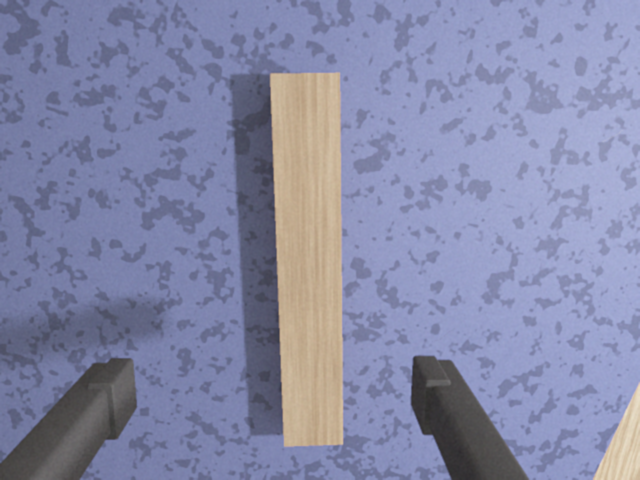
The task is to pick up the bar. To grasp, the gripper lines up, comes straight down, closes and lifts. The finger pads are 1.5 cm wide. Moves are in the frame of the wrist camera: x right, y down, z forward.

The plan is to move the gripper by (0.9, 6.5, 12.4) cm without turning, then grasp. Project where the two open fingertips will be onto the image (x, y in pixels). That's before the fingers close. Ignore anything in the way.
(232, 432) and (386, 430)

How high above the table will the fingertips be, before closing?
1.0 cm

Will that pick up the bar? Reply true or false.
true

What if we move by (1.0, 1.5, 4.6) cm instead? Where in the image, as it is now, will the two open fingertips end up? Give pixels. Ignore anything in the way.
(202, 387) and (415, 385)

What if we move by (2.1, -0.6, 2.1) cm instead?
(214, 351) and (456, 349)
